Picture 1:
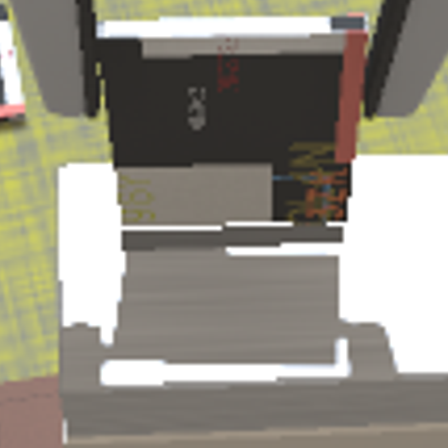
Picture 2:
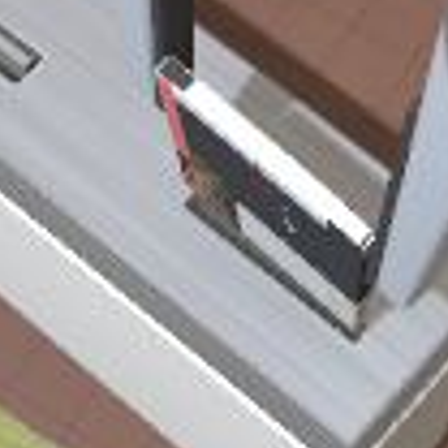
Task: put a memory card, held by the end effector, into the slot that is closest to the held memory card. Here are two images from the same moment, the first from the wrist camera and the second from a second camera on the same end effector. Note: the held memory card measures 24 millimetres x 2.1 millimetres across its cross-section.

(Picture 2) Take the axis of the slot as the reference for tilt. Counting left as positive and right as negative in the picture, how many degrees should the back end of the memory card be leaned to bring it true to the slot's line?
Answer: -2°
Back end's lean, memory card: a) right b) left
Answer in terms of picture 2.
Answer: b
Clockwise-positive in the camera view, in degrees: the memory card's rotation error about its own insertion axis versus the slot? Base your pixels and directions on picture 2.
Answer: 2°
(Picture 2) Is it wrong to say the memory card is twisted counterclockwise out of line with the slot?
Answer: Yes
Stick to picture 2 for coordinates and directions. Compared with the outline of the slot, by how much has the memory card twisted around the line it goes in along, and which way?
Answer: Clockwise, 2°.
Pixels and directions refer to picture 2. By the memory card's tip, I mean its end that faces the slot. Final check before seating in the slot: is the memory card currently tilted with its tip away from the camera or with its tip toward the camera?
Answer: It is tilted with its tip 6° away from the camera.
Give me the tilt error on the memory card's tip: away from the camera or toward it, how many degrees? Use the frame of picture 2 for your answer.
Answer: Away from the camera, 6°
